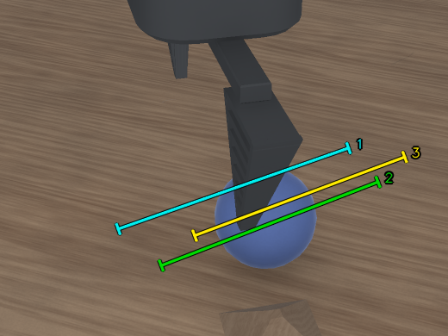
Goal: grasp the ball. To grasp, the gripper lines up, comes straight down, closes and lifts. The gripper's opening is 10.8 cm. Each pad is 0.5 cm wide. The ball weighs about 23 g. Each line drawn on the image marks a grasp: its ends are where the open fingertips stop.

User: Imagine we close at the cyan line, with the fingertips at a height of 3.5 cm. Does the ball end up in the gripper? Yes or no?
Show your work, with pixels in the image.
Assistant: Open fingertips: (118, 229) and (348, 148)
Way in: clear.
The fingers overlap it by 0.6 cm from their tips.
They meet a corner or a slope.
That's too steep for friction to hold.
Answer: No
